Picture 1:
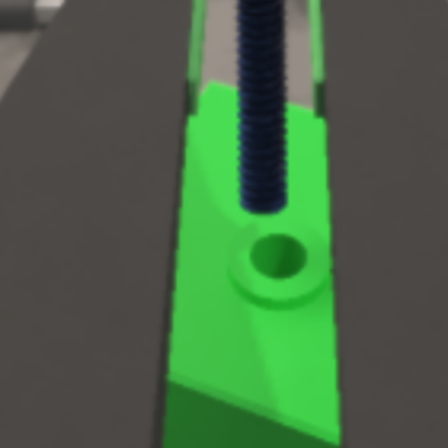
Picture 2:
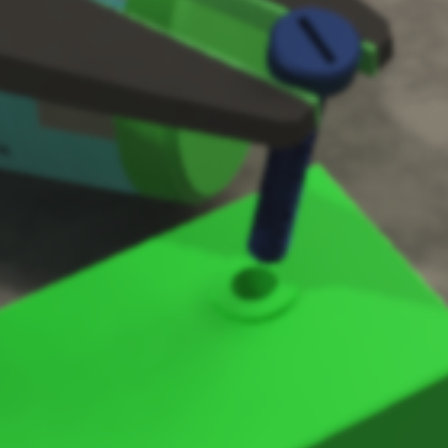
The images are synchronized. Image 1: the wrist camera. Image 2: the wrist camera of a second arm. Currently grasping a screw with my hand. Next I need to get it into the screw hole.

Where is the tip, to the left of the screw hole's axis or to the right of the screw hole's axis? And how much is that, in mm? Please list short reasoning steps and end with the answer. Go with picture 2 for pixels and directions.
Tip at [267, 248], screw hole at [253, 283]
Gap along the axis ≈ 6.2 mm
Pushed straight in, it lands at [270, 280]
Its miss has a component of 16.9 px to the right
Scale that way ≈ 7.21 px/mm
Offset = 16.9 / 7.21 = 2.3 mm
=> right, 2.3 mm
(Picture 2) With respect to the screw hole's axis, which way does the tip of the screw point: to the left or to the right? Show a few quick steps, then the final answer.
Tip at [267, 248]
30 mm back along its center line: [300, 108]
If it were straight, that would be at [248, 80]
The difference has a component of 47.6 px to the right
At about 7.95 px/mm, that's 47.6 / 7.95 = 6.0 mm
Its upper end leans asin(6.0 / 30) = 12° that way, so its tip points to the left
=> left
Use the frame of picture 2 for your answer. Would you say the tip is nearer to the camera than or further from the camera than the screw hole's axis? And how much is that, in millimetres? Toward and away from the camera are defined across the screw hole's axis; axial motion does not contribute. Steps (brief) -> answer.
Picture 2: tip at [267, 248], screw hole at [253, 283]
Picture 1: tip at [263, 203], screw hole at [278, 255]
Let g be the gap along the axis, d the offset away from picture 2's camera, and s the offset to the right in picture 2
s ≈ 2.3 mm
In picture 2 it looks 4.5 mm out along the axis: 0.69 g + 0.72 d = 4.5
In picture 1 it looks 5.4 mm out along the axis: 0.69 g - 0.5 d + 0.52 s = 5.4
Solving: g = 6.3 mm, d = 0.2 mm
=> further, 0.2 mm
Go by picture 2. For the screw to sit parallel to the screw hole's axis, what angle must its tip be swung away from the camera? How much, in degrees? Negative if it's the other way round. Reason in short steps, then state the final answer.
Tip at [267, 248]
30 mm back along its center line: [300, 108]
If it were straight, that would be at [248, 80]
The difference has a component of 27.3 px nearer to the camera
At about 5.21 px/mm, that's 27.3 / 5.21 = 5.2 mm
Its upper end leans asin(5.2 / 30) = 10° that way, so its tip points further from the camera
=> -10
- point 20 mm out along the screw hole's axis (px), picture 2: [241, 177]
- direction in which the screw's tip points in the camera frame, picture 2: [-0.16, 0.65, 0.75]
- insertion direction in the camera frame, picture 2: [0.06, 0.76, 0.65]
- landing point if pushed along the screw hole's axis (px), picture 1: [263, 245]
